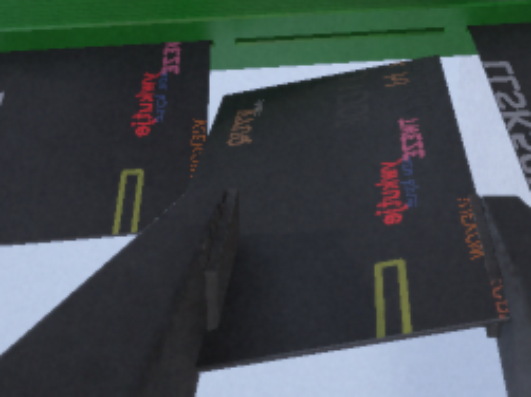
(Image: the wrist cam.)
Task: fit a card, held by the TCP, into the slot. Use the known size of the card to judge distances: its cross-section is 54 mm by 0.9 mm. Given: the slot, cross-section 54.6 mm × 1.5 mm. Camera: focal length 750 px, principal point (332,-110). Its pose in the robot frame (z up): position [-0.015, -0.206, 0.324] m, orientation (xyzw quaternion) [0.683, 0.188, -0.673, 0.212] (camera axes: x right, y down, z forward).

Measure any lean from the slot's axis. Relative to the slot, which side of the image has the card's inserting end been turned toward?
Right

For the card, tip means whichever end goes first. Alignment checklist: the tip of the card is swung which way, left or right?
right

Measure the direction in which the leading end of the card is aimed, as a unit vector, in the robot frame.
[-0.92, -0.38, -0.04]

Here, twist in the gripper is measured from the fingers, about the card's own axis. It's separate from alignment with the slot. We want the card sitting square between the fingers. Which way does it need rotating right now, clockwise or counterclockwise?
It needs rotating clockwise, by 12°.

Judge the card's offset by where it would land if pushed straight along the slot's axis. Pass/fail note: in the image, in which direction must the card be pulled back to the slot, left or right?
Right

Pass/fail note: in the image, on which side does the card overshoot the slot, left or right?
Left
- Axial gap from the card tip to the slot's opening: 13.1 mm
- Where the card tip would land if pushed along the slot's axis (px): (325,38)
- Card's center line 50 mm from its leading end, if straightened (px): (359,272)
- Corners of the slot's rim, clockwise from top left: (239,39), (442,28), (441,32), (240,44)

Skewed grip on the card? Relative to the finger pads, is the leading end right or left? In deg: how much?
0°
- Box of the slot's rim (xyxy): [239, 28, 442, 44]
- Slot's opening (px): (342,36)

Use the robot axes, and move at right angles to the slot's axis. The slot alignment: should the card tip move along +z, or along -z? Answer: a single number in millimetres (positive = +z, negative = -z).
-4.5

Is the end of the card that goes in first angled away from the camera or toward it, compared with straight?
away

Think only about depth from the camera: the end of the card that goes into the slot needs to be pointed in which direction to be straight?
Toward the camera

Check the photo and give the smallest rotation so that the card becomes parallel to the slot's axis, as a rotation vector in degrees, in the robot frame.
[-2, 7, -22]
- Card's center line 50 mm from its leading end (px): (321,195)
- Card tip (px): (330,76)

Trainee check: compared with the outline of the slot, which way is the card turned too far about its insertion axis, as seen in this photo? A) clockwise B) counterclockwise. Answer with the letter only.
B

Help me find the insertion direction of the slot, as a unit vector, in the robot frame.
[-1.00, 0.00, 0.09]
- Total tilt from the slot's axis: 24°
